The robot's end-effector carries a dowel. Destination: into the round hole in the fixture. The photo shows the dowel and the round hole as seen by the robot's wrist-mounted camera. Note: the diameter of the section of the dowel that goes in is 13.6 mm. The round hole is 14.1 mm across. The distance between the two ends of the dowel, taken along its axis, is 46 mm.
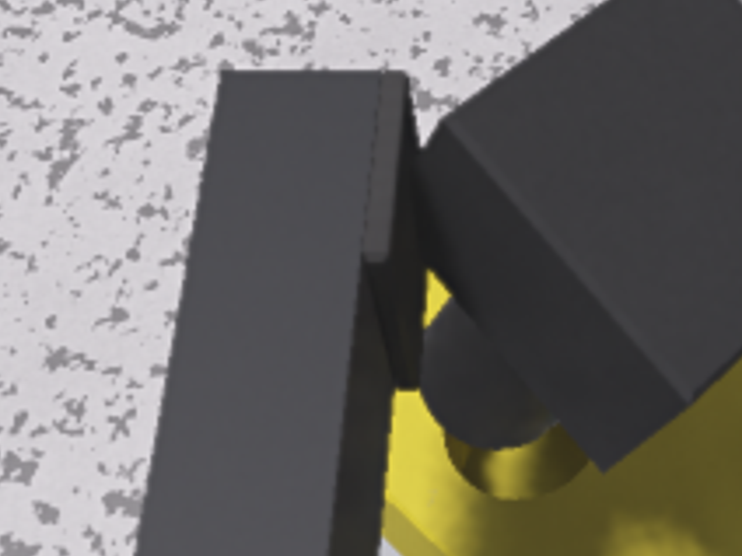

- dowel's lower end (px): x=493, y=370
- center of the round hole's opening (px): x=522, y=425
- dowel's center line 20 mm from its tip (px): x=566, y=291
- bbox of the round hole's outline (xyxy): [443, 355, 600, 498]
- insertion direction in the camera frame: [0.05, 0.63, 0.78]
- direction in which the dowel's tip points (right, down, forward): [-0.34, 0.45, 0.82]
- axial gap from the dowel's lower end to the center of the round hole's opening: 1.00 cm
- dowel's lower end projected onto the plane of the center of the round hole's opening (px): x=506, y=425
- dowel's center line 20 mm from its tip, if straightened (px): x=463, y=243
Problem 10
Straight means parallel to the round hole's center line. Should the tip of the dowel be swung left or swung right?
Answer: It should be swung right.
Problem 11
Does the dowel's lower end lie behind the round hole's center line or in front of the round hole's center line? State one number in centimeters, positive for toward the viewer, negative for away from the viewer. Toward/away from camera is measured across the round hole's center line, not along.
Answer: -0.04
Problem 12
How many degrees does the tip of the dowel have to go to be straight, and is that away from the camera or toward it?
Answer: 16°, toward the camera
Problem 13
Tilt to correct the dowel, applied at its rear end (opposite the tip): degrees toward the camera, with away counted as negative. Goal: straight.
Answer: -16°
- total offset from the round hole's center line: 0.14 cm
